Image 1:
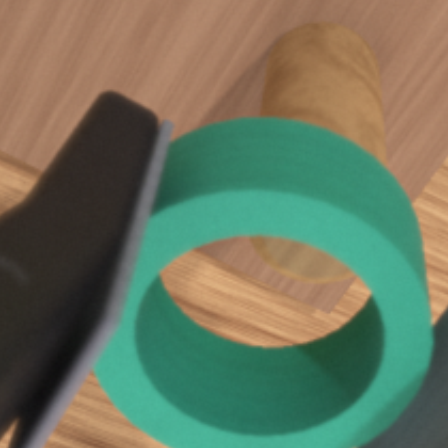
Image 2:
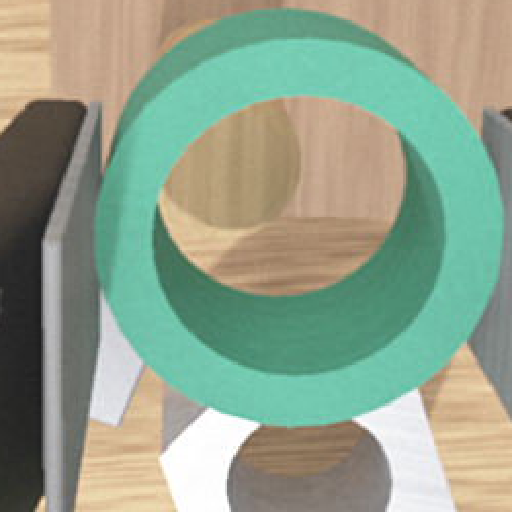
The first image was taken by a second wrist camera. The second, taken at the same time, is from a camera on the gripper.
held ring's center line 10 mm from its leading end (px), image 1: (264, 309)
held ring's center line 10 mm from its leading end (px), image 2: (291, 215)
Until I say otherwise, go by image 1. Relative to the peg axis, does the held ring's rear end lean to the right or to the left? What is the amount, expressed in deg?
0 deg
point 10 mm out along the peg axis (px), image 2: (227, 202)
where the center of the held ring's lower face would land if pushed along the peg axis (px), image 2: (273, 155)
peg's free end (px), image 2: (223, 169)
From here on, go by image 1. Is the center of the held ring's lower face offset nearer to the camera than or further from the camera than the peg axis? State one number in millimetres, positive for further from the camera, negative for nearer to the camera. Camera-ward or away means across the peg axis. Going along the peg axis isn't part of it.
-1
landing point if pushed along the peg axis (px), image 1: (272, 222)
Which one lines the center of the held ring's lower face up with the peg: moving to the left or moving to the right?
right
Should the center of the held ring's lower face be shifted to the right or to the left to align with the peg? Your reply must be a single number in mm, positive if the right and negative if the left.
5
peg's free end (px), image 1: (319, 232)
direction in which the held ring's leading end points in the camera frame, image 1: [-0.08, -0.56, 0.83]
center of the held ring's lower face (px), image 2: (280, 178)
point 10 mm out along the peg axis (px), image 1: (317, 279)
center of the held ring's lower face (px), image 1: (269, 257)
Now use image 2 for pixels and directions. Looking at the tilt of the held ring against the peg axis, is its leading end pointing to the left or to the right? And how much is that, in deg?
0 deg
